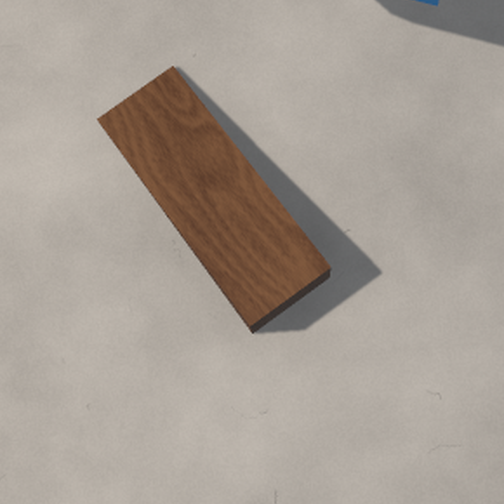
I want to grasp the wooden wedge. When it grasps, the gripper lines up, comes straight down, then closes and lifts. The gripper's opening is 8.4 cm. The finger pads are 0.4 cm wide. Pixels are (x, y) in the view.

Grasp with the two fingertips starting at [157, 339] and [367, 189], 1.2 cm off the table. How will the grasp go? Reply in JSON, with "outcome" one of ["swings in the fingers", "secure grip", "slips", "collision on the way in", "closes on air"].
{"outcome": "secure grip"}
